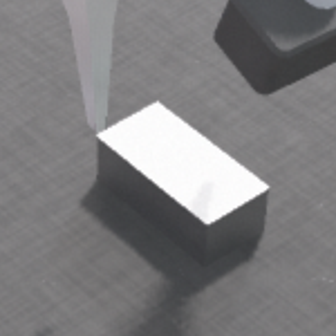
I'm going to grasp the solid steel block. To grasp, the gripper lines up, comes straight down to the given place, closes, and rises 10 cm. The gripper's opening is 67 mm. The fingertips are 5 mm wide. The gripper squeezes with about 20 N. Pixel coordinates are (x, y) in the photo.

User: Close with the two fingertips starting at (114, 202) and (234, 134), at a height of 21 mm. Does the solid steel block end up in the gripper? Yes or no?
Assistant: Yes
